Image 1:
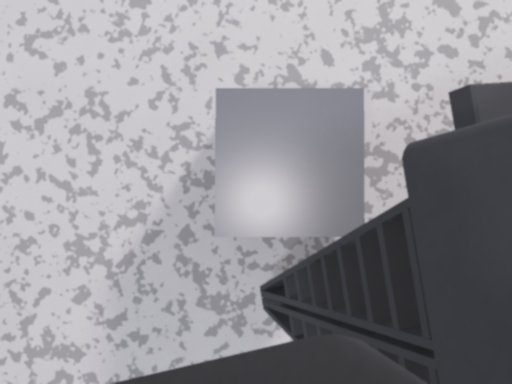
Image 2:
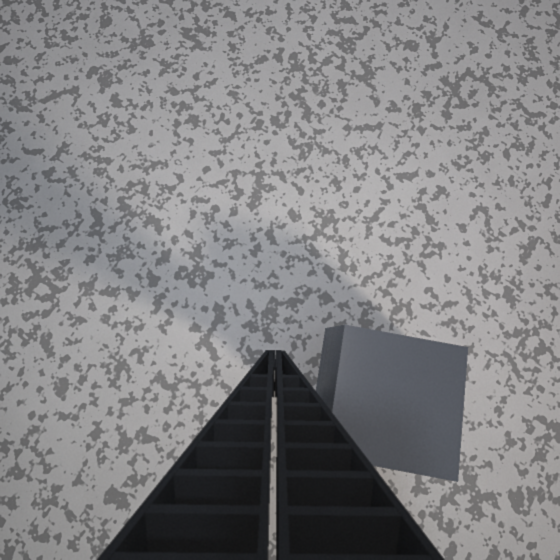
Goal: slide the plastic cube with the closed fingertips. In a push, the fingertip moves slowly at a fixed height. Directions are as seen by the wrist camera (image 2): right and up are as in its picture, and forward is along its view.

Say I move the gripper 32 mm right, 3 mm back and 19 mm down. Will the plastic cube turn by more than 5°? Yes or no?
Yes

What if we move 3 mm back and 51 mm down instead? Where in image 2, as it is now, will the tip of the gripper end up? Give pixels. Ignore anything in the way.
(274, 478)

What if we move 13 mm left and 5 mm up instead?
(247, 354)
